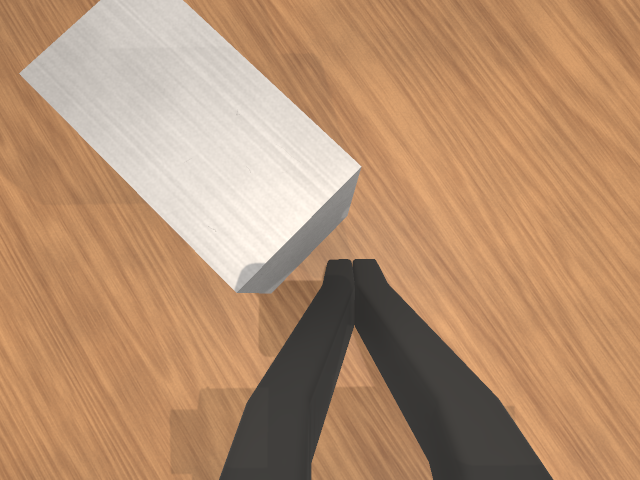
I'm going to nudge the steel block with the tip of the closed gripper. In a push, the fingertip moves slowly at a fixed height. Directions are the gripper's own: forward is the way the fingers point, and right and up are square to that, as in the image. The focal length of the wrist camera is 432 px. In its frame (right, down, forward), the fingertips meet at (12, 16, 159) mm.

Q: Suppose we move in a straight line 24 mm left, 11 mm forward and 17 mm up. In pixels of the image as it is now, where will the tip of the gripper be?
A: (286, 229)

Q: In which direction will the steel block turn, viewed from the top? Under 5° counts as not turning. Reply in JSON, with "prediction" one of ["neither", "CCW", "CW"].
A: {"prediction": "neither"}

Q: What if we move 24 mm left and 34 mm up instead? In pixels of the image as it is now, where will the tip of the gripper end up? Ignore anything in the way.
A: (282, 195)
